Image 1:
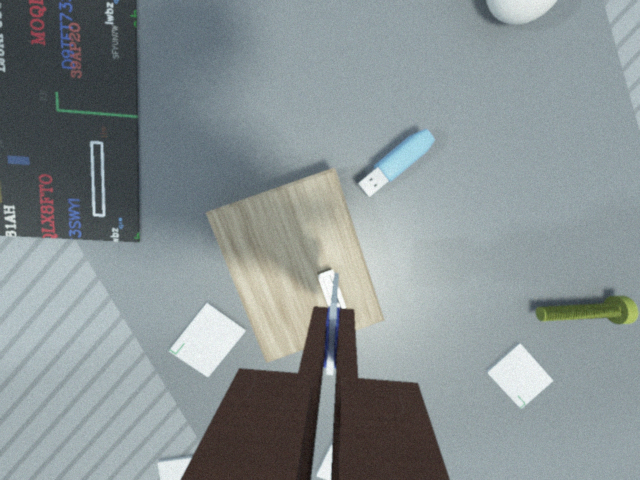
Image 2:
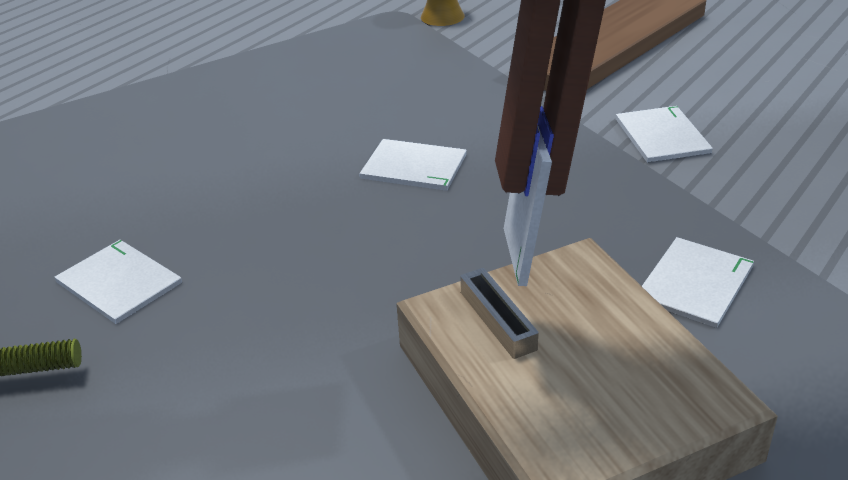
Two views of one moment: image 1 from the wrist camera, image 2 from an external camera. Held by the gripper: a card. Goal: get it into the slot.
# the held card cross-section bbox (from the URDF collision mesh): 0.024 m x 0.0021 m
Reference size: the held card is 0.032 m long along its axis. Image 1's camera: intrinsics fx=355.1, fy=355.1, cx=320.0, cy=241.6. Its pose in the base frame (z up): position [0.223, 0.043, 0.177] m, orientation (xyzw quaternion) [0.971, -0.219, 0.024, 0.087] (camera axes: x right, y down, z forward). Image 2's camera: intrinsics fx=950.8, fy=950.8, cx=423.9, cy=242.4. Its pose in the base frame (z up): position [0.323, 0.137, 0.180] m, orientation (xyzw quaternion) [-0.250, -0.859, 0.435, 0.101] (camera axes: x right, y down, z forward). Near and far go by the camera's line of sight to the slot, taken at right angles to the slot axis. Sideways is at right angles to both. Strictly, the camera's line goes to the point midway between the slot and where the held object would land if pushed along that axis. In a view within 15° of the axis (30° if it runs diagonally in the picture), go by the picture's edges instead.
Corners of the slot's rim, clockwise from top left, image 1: (323, 277), (329, 275), (347, 324), (340, 327)
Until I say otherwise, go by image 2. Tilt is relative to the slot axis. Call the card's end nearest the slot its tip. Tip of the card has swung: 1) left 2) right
1
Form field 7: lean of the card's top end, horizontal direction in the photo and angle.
Right, 8°
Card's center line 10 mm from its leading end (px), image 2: (521, 220)
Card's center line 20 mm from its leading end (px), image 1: (333, 323)
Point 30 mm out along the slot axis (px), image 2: (498, 205)
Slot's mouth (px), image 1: (335, 301)
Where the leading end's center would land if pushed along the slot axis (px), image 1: (329, 287)
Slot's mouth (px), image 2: (497, 302)
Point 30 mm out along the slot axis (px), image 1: (345, 327)
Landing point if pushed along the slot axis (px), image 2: (513, 319)
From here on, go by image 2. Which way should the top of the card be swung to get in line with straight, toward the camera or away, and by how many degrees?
Toward the camera, 5°
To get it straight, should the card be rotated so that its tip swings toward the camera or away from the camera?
Away from the camera
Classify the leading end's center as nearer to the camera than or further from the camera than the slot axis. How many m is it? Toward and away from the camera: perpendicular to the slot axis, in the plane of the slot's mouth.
0.0062 m nearer
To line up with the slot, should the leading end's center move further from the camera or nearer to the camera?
Further
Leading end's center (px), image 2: (514, 256)
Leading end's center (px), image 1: (334, 301)
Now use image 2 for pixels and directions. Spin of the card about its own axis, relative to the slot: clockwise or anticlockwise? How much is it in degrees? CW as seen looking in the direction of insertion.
21° clockwise
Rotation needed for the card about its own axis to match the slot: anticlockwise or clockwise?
Anticlockwise
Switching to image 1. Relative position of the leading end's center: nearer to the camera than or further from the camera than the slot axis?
Nearer
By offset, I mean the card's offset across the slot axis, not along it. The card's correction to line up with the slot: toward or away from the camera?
Away
